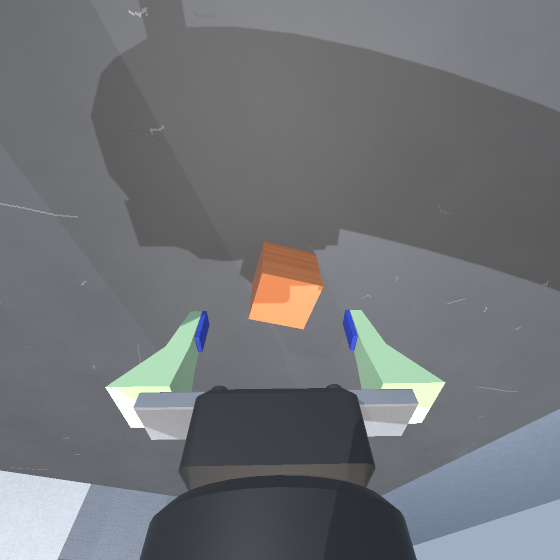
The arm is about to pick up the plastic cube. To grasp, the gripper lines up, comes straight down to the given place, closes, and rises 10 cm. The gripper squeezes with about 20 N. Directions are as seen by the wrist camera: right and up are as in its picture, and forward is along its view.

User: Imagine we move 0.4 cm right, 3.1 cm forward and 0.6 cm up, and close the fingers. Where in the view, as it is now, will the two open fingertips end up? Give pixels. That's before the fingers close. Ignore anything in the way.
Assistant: (228, 299) and (338, 298)

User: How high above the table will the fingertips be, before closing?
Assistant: 2.1 cm

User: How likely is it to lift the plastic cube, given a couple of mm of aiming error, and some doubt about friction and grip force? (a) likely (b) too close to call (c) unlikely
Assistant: a

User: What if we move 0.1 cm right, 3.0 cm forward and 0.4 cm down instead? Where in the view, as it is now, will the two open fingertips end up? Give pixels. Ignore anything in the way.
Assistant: (223, 318) and (333, 317)

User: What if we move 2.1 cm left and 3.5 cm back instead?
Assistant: (124, 331) and (308, 329)
